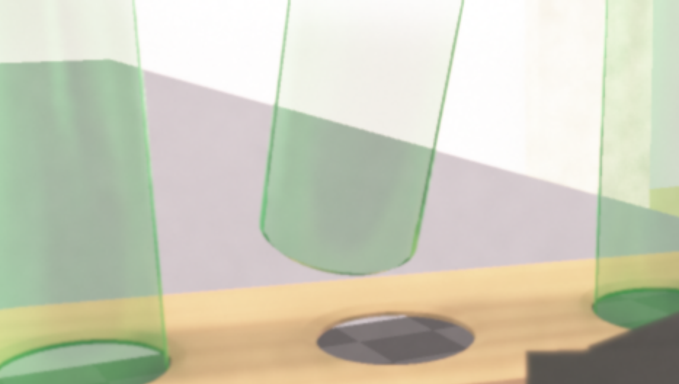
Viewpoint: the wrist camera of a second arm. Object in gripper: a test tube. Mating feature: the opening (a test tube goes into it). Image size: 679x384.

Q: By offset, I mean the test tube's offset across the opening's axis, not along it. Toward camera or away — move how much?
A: 3.0 mm toward the camera.
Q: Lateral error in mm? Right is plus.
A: -7.6 mm
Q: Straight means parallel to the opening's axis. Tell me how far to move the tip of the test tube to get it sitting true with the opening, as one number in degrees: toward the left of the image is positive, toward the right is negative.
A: -10.1°
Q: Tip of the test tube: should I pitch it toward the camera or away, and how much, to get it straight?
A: Toward, 13.0°
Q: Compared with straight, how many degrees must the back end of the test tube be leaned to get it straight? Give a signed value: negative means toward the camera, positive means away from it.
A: +13.0°
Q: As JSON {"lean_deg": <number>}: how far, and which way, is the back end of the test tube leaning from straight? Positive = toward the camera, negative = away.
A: {"lean_deg": 13.0}
